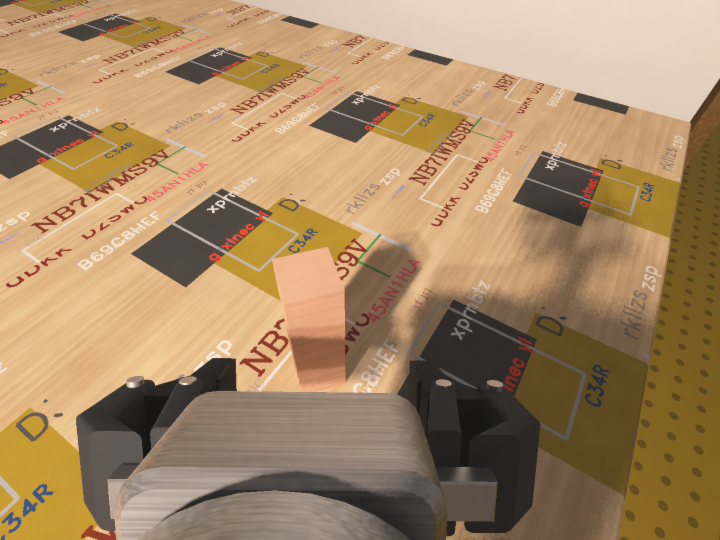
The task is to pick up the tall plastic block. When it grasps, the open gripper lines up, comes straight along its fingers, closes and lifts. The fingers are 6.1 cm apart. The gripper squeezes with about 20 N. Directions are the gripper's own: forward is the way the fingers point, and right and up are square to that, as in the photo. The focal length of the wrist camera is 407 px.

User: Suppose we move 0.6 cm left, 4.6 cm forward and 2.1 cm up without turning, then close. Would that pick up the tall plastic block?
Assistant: Yes

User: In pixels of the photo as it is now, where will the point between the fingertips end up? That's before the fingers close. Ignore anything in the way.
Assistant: (317, 300)

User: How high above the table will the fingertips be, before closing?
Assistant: 5.9 cm

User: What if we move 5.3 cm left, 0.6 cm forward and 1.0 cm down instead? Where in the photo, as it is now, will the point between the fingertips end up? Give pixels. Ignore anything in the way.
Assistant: (181, 405)

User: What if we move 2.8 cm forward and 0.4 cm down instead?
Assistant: (327, 367)

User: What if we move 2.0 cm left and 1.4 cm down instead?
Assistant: (266, 424)

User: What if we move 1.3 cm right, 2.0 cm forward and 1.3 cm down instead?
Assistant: (359, 396)

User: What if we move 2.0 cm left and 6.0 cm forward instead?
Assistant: (291, 333)

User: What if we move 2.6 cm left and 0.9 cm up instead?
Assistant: (250, 364)

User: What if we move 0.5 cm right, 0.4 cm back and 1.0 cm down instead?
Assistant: (336, 420)

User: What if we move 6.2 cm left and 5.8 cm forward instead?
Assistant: (205, 334)
